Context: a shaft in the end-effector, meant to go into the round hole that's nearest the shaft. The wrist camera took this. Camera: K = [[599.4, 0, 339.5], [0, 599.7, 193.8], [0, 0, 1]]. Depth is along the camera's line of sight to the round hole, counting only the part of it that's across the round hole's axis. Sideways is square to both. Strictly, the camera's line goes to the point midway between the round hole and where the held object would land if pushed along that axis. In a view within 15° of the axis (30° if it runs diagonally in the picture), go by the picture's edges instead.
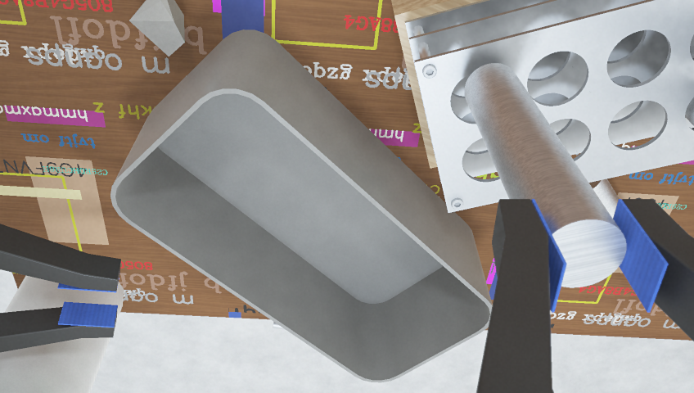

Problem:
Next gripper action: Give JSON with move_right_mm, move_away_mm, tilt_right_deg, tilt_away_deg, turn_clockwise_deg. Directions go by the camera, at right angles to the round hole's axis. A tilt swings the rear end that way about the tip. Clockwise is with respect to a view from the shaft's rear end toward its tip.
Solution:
{"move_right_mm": -6.1, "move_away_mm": 7.3, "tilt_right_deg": -2, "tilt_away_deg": 4, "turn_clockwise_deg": 0}
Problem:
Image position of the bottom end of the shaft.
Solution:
[491, 88]
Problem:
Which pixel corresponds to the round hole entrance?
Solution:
[479, 98]
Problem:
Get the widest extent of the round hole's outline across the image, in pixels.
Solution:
61
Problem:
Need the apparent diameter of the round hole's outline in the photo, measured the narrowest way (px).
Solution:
51
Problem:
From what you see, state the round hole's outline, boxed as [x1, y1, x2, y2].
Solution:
[450, 71, 509, 124]
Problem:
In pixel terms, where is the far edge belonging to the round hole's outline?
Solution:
[489, 121]
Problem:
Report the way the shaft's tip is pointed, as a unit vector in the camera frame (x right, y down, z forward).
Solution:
[0.00, -0.54, 0.84]
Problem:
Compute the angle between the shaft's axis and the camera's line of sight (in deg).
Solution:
26
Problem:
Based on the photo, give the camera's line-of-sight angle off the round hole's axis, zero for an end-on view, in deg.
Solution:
30
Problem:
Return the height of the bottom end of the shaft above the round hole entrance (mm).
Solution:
8.9
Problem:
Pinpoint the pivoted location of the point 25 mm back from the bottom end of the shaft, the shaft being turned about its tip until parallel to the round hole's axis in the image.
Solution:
[504, 117]
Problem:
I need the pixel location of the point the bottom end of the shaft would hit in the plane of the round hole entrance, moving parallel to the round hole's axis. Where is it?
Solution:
[487, 79]
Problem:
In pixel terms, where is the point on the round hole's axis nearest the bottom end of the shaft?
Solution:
[483, 107]
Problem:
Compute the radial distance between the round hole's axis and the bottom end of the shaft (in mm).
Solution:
9.6
